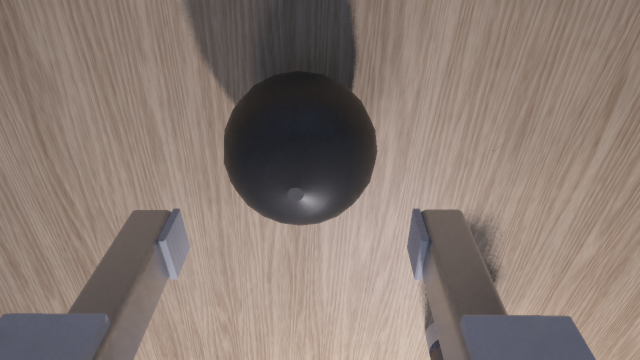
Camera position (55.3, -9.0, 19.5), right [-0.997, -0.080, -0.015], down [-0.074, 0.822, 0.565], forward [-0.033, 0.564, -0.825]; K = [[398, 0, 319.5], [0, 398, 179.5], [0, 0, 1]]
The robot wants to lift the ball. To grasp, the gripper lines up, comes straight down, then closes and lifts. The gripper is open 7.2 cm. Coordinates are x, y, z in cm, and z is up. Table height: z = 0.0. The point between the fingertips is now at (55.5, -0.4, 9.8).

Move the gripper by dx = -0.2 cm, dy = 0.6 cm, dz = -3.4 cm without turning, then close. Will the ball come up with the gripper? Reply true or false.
false
